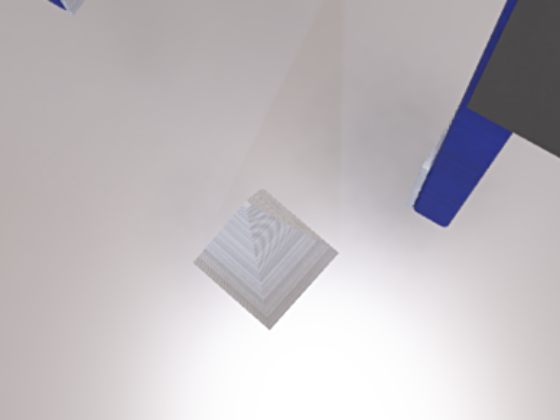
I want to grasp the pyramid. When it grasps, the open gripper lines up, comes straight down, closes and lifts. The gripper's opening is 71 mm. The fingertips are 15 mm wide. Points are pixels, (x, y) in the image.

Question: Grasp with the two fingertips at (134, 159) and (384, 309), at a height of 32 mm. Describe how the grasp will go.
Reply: It's held firmly, and lifts cleanly.
